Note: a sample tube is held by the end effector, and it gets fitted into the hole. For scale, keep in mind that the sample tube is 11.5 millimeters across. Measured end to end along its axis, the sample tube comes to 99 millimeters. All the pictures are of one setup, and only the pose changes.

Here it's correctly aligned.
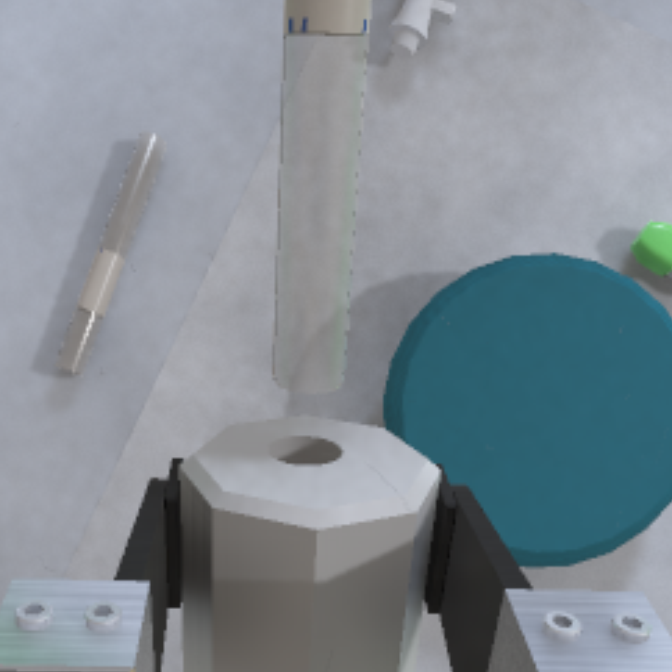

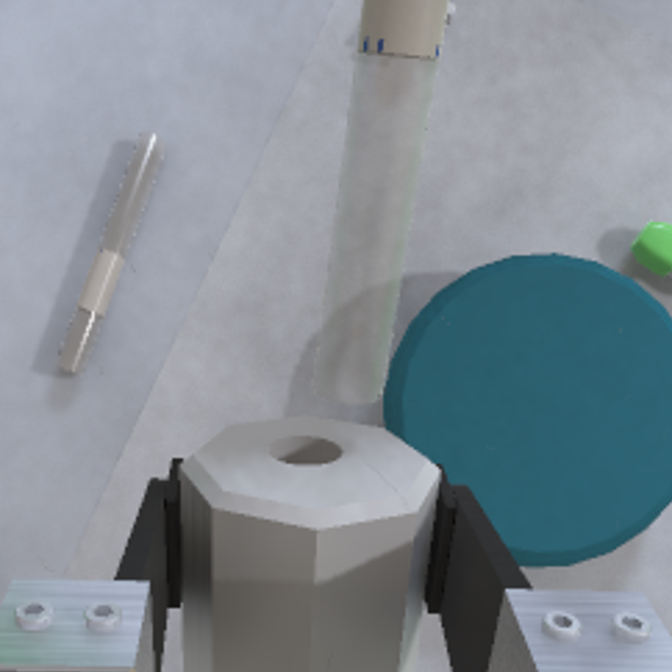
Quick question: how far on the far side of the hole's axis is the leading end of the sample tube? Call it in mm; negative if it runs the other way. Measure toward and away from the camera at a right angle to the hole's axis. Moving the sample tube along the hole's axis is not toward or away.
2
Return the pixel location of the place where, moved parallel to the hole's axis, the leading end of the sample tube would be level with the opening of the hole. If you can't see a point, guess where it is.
(342, 447)
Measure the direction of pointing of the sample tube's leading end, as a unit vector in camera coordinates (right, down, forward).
[-0.09, 0.89, 0.44]
